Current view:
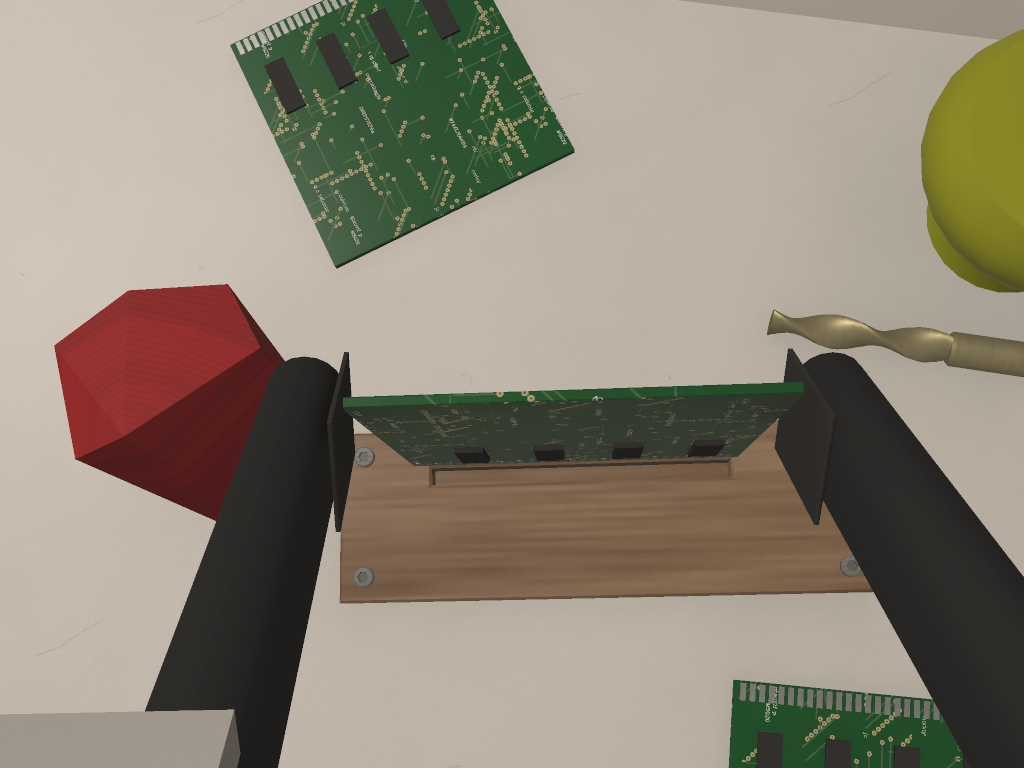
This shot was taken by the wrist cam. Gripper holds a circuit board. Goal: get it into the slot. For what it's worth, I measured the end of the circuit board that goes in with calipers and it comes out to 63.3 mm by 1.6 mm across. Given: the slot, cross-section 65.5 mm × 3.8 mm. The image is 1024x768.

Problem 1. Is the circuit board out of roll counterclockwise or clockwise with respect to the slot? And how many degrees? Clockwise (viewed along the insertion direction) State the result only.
0.0°

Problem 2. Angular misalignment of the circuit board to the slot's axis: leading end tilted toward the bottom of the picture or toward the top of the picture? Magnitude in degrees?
0.0°

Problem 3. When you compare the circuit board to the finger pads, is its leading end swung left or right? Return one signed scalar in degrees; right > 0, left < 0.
5.8

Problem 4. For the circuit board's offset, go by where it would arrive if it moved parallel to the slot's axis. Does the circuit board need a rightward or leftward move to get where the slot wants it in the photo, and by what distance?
Rightward, 1.0 mm

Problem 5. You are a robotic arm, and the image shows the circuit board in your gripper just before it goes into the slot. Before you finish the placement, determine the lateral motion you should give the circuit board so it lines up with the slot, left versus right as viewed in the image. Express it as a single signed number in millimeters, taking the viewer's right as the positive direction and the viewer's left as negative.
+1.0 mm
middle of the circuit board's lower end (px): [574, 457]
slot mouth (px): [580, 472]
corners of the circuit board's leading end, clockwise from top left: [419, 458], [731, 448], [731, 457], [419, 466]
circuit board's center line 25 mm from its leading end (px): [573, 438]
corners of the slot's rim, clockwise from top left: [431, 468], [731, 459], [732, 476], [431, 485]
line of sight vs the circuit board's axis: 7.5°
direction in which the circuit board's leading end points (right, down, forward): [0.07, 0.20, 0.98]
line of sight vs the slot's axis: 6.7°
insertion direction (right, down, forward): [0.07, 0.20, 0.98]

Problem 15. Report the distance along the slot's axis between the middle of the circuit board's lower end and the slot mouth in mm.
Unclear from nearly end-on: probably 6 to 30 mm. A side view would settle it.
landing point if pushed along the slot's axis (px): [575, 472]
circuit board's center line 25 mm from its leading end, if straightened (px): [572, 438]
